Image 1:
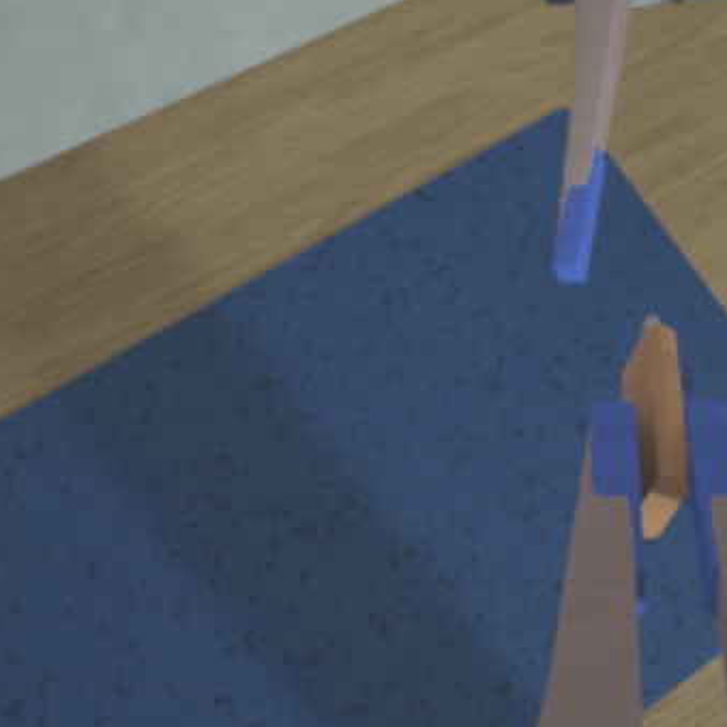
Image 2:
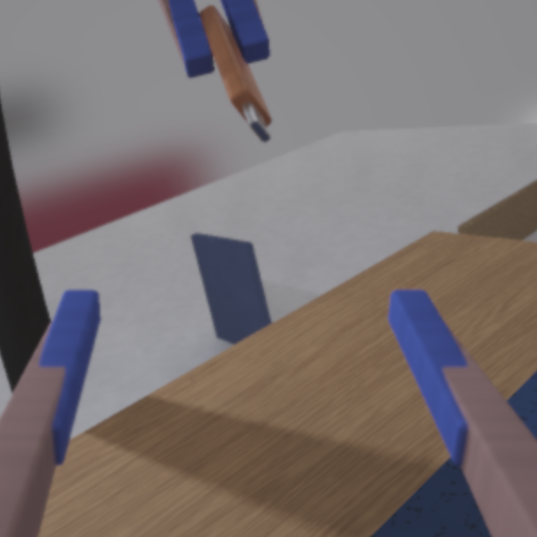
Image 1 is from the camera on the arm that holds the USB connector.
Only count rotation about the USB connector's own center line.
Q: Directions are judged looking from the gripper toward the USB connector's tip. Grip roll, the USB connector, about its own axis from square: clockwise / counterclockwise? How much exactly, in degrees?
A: Clockwise, 23°
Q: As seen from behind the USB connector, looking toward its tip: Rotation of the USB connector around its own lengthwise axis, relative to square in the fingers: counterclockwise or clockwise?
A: Clockwise
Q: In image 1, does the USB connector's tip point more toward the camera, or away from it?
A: Away
